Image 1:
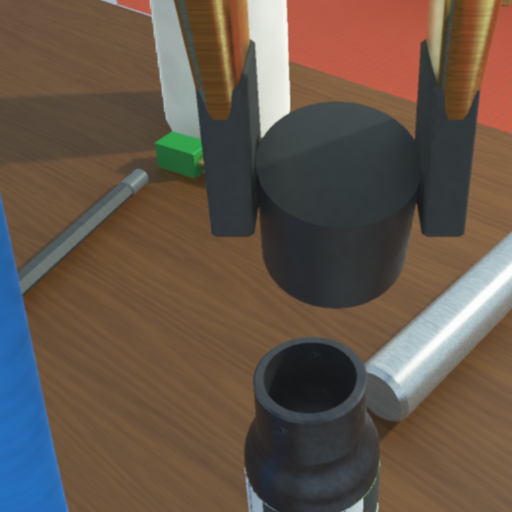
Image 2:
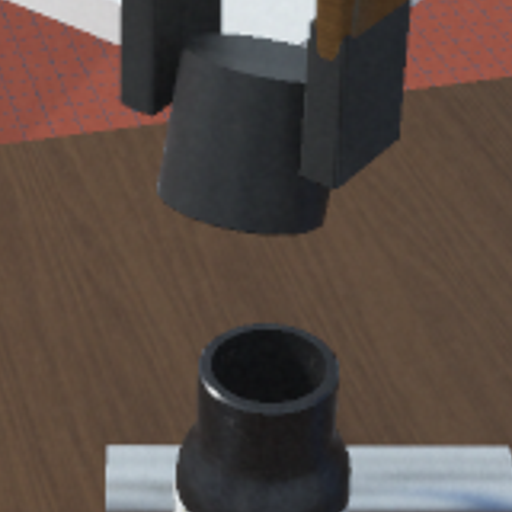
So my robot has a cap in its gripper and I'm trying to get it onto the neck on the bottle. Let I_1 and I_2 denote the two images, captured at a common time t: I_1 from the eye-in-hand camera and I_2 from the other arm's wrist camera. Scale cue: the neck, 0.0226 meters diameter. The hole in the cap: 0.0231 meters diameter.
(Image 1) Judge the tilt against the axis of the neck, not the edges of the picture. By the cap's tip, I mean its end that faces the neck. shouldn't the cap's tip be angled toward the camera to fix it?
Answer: yes
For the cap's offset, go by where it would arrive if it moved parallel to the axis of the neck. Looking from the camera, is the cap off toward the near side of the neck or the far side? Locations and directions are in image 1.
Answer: Far side
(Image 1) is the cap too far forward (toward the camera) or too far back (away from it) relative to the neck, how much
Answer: too far back, 2.6 mm
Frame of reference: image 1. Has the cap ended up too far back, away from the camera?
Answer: Yes
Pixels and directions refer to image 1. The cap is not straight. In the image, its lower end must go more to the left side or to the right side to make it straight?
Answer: right
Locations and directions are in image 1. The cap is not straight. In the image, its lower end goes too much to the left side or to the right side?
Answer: left
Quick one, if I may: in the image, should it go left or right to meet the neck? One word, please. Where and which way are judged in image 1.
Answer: left
